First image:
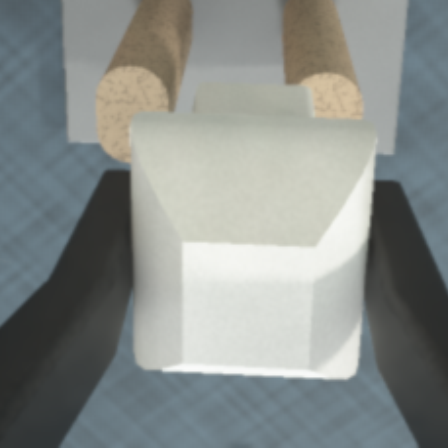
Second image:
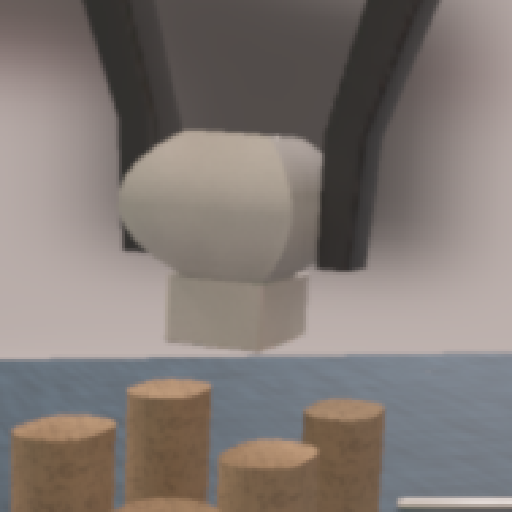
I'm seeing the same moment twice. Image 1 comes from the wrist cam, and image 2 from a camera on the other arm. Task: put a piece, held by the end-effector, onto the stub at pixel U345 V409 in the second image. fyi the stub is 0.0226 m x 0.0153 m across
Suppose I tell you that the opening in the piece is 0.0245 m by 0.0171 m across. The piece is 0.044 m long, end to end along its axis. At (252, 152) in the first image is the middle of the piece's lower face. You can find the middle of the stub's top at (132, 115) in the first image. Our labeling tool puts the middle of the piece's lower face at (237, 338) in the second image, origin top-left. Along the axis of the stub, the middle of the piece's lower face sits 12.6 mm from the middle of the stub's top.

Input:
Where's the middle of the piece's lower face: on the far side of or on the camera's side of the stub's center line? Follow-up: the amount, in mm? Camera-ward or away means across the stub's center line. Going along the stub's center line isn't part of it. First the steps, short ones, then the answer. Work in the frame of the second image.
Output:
The second image: leading end at (237, 338), stub at (345, 409)
The first image: leading end at (252, 152), stub at (132, 115)
Let g be the gap along the axis, d the offset away from the second image's camera, and s the offset to the right in the second image
s ≈ -24.0 mm
In the second image it looks 13.9 mm out along the axis: 0.98 g + 0.2 d + 0.01 s = 13.9
In the first image it looks 24.4 mm across the axis (right is positive): 0.62 d - 0.78 s = 24.4
Solving: g = 12.6 mm, d = 9.2 mm
Answer: far side, 9.2 mm
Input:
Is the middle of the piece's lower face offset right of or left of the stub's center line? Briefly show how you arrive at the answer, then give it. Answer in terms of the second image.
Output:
Leading end at (237, 338), stub at (345, 409)
Gap along the axis ≈ 12.6 mm
Pushed straight on, it lands at (235, 395)
Its miss has a component of 110.9 px left
Scale that way ≈ 4.62 px/mm
Offset = 110.9 / 4.62 = 24.0 mm
Answer: left
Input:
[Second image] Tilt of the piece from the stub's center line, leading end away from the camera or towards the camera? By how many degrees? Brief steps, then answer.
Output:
If it were straight, the piece would be seen about 81° from end-on
It's seen about 81° from end-on
Its tail end leans 81 - 81 = 0°
Answer: 0°
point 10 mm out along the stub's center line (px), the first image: (123, 138)
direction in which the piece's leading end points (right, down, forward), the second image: [-0.07, 0.98, 0.19]
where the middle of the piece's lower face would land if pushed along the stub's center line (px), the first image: (253, 122)
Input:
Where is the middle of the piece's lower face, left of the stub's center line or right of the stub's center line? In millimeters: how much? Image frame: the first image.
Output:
right, 25.3 mm
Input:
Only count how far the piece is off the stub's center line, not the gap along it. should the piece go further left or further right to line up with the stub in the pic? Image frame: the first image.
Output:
further left
